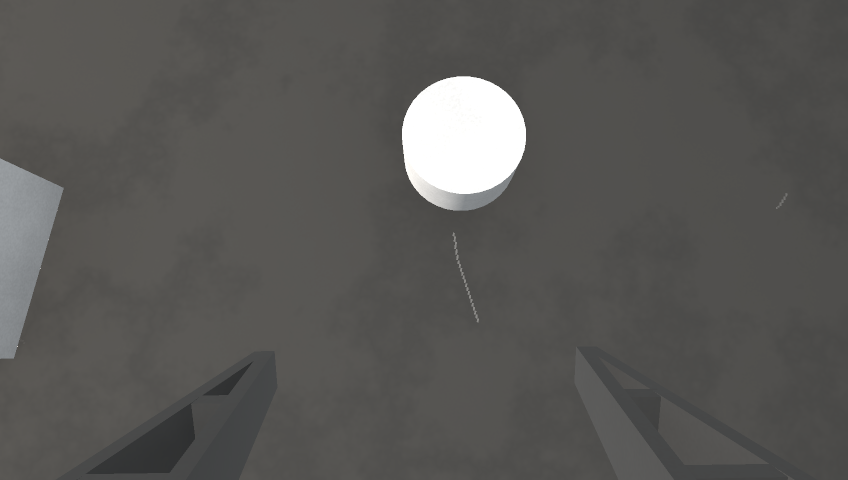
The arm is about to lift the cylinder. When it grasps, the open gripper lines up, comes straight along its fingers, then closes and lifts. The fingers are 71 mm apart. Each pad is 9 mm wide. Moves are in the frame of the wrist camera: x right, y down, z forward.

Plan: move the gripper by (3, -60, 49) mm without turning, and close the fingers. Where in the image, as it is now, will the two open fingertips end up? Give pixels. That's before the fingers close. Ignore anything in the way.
(322, 149) and (544, 146)

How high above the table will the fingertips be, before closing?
11 mm

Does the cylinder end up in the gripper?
Yes
